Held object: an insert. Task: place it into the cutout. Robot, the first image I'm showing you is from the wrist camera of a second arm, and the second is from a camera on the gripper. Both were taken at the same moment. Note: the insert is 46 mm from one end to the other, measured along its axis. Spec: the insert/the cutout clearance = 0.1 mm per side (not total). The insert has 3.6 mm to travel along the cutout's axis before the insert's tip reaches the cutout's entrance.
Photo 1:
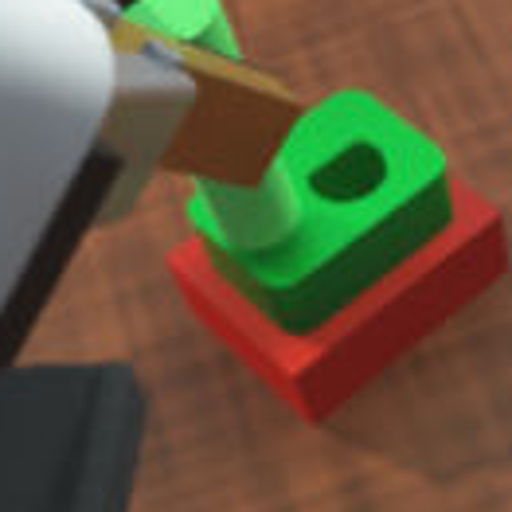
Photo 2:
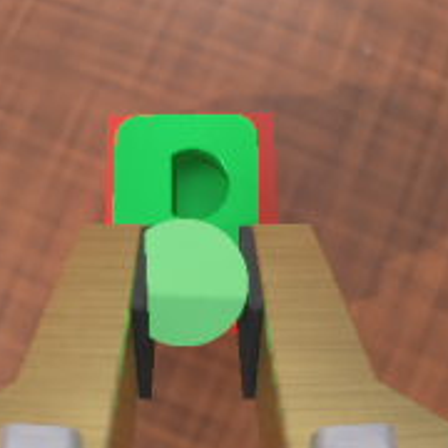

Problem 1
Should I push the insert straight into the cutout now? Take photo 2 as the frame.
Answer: No. Tilt the insert's top 3.0° left and 3.4° up in the image, pivoting on its bottom. Twist it 2.4° clockwise, as seen from its top. Shift the insert 17.8 mm up in the image. Then push it straight in.
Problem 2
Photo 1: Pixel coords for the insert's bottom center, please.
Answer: [258, 214]
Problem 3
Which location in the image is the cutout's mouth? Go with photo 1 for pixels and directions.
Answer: [346, 169]
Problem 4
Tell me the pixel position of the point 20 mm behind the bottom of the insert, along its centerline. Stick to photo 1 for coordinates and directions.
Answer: [222, 136]
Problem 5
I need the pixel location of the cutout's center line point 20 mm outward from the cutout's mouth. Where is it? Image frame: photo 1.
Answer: [321, 82]
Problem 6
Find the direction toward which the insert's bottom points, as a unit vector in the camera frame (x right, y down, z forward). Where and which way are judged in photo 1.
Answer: [0.08, 0.45, 0.89]
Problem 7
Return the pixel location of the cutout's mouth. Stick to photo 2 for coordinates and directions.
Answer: [192, 183]
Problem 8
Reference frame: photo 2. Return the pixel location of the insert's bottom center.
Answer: [189, 275]
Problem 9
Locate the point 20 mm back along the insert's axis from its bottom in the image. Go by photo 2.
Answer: [187, 277]
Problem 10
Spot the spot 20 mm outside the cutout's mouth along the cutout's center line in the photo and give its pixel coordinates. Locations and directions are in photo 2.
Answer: [184, 159]
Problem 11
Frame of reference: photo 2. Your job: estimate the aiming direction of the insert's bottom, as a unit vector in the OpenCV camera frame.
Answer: [0.00, 0.01, 1.00]
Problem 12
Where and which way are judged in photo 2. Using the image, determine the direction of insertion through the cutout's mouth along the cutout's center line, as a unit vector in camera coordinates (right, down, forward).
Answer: [0.05, 0.07, 1.00]
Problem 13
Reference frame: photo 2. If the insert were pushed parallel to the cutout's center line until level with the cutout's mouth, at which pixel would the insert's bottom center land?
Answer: [190, 276]
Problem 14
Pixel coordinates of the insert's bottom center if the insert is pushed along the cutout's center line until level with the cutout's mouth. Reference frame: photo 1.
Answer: [263, 229]
